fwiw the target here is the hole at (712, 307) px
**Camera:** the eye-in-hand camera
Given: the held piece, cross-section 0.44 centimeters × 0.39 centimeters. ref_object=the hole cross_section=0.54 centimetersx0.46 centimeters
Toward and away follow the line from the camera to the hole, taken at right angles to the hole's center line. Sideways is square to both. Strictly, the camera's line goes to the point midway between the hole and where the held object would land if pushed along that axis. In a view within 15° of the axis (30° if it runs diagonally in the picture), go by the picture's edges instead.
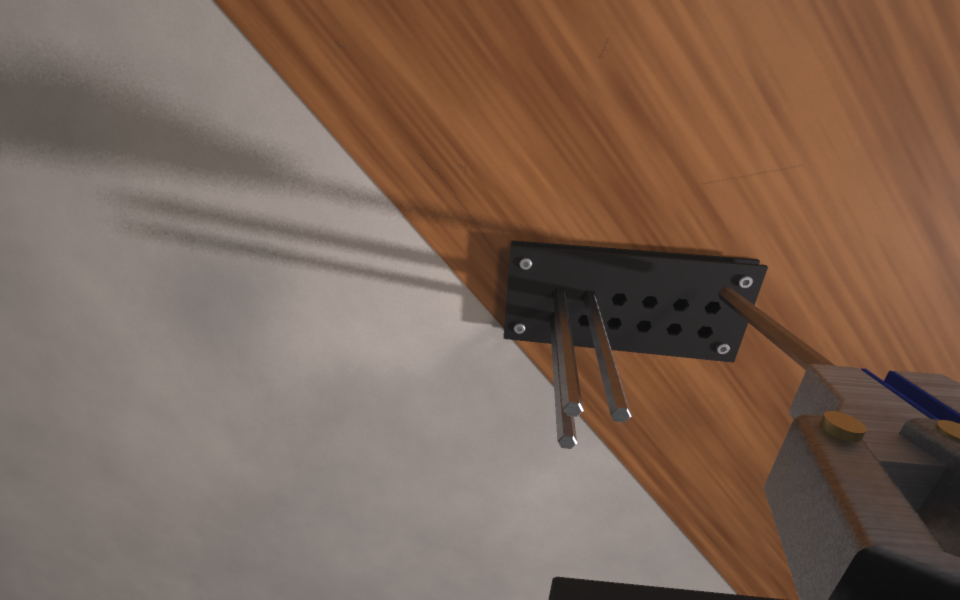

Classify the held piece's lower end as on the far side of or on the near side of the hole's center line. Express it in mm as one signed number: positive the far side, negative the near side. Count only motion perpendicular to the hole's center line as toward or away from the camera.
-8.4

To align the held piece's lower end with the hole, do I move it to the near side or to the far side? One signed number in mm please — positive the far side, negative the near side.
8.4

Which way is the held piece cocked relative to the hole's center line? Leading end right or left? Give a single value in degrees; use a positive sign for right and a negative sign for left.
-4

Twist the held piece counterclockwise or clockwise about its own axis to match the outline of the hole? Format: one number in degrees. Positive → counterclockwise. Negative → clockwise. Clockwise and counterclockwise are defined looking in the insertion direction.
1
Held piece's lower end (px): x=724, y=292
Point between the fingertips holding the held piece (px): x=863, y=394
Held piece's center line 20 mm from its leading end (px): x=762, y=322
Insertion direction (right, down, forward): [0.14, -0.42, 0.90]
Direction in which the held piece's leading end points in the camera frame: [0.06, -0.39, 0.92]
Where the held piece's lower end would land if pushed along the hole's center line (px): x=712, y=280
